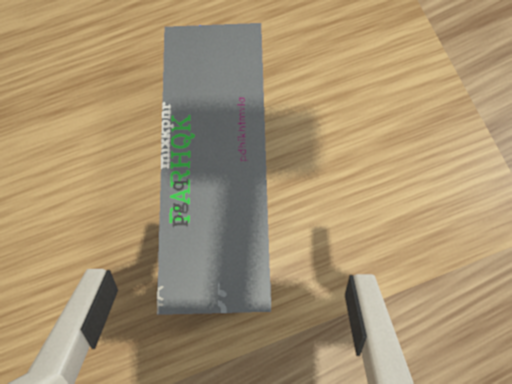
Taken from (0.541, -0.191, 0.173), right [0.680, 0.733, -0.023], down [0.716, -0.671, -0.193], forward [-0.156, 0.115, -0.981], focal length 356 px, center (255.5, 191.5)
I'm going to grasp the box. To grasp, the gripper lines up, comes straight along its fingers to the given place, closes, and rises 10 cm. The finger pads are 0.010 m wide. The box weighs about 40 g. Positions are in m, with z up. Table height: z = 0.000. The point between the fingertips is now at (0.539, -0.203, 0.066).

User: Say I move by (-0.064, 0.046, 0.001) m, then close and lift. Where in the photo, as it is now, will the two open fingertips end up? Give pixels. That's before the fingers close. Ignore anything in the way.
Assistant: (102, 41) and (306, 42)

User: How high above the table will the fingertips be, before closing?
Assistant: 0.067 m

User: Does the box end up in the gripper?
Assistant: No.

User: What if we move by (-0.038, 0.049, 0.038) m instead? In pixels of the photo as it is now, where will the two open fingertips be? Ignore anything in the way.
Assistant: (110, 3) and (420, 4)

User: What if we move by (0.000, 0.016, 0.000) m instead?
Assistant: (156, 242) and (384, 246)
